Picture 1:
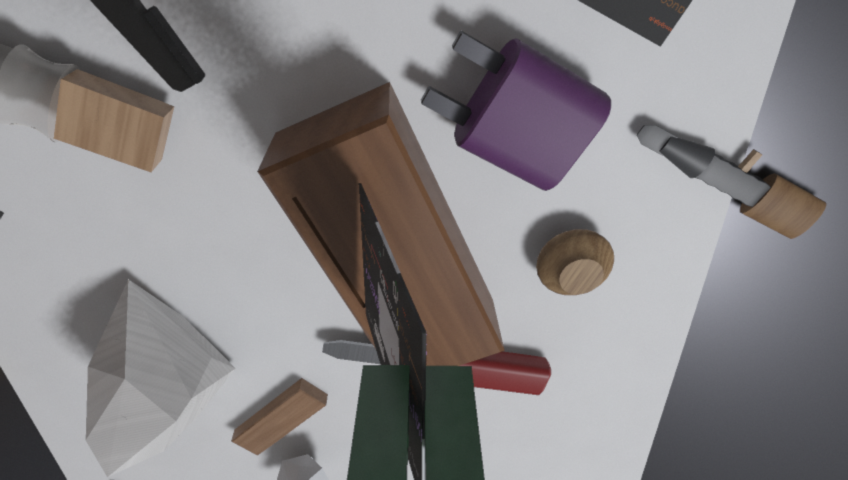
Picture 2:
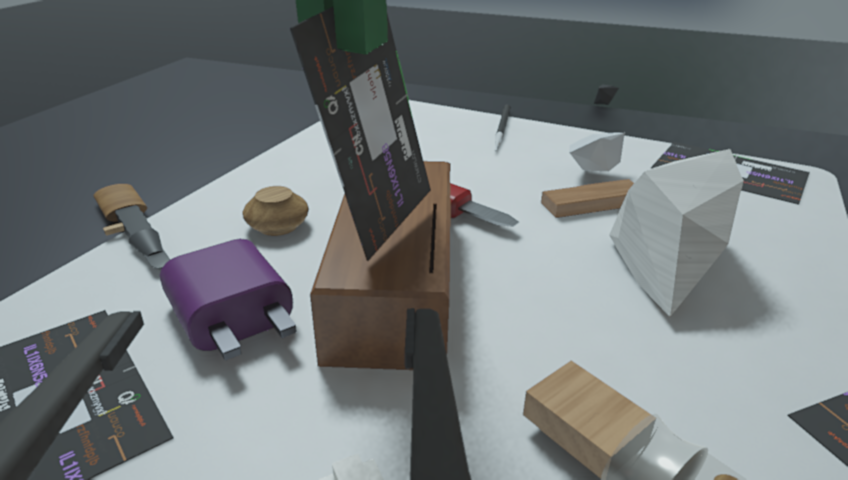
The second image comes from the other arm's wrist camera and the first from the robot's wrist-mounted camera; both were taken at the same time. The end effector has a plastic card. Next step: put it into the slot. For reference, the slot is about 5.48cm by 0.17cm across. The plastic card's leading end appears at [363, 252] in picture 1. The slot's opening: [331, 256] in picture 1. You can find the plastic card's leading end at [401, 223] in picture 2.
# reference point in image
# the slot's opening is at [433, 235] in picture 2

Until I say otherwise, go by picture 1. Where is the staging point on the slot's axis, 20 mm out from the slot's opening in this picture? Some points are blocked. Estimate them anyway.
[326, 289]
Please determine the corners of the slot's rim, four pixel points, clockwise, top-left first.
[292, 199], [296, 197], [366, 305], [362, 307]
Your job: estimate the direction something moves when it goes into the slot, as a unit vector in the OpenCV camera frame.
[-0.04, -0.54, 0.84]
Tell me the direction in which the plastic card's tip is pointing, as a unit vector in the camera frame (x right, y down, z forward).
[-0.26, -0.44, 0.86]
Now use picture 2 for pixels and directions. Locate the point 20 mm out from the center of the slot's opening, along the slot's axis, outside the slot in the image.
[434, 191]
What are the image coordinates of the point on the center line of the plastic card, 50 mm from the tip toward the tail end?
[368, 106]
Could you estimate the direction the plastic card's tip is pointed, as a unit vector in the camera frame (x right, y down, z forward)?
[0.22, 0.83, 0.50]
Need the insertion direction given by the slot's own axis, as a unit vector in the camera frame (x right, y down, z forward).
[-0.01, 0.85, 0.52]
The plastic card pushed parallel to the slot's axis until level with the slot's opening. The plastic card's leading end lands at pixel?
[401, 233]
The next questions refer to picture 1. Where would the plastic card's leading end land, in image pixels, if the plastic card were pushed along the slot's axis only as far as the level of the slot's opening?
[364, 245]
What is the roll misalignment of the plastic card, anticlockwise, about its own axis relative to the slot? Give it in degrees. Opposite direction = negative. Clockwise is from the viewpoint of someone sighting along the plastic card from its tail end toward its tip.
-24
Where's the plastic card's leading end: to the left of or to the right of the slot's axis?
Right
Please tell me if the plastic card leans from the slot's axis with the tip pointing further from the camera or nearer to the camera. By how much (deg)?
Further, 8°
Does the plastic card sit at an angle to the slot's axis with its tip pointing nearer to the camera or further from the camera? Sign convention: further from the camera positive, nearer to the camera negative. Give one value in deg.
8
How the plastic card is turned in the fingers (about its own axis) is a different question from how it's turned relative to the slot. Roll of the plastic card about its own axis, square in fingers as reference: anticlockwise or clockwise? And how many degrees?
Anticlockwise, 1°
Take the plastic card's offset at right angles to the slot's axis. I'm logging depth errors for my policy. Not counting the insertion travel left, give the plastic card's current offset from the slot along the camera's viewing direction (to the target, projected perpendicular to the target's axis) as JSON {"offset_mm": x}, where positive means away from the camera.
{"offset_mm": -6.5}
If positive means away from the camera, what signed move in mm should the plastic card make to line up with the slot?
+6.5 mm
